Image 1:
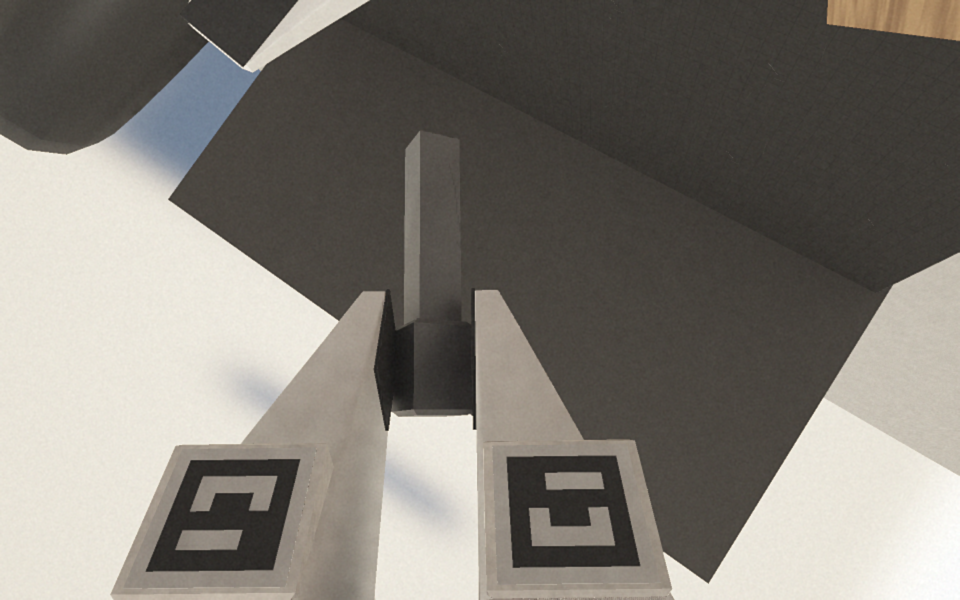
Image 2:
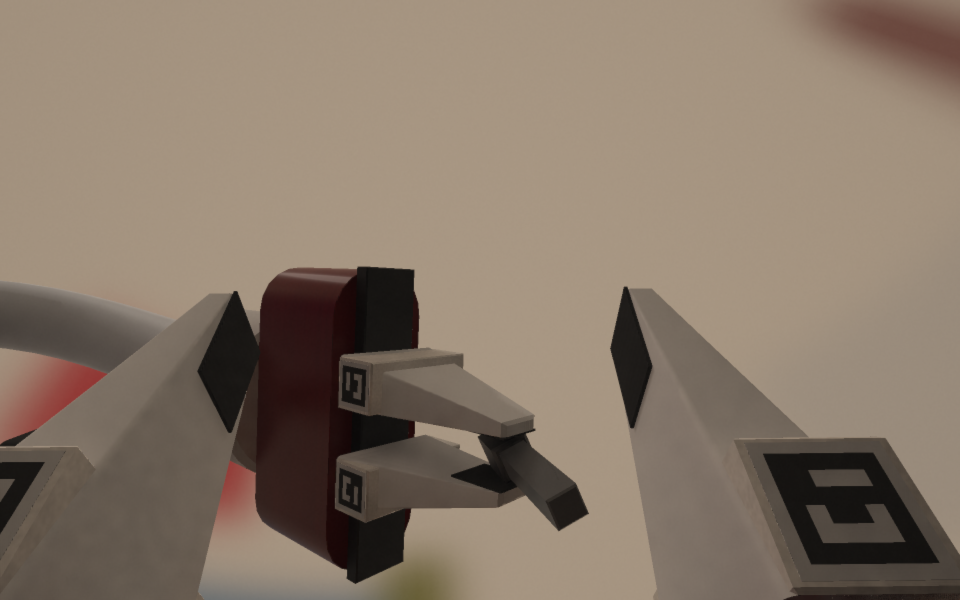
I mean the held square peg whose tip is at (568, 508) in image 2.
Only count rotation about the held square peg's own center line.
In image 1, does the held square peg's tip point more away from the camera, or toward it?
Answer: away
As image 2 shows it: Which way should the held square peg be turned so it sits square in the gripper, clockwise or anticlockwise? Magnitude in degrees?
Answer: 27 deg clockwise
